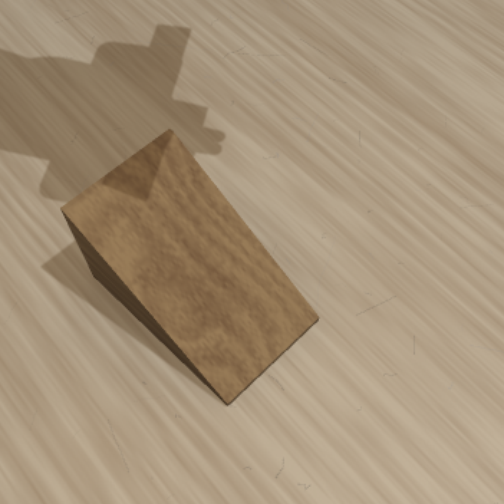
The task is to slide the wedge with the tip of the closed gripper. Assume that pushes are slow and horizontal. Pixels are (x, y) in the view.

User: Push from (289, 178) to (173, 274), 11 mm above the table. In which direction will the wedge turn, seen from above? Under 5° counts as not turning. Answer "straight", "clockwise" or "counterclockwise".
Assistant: straight
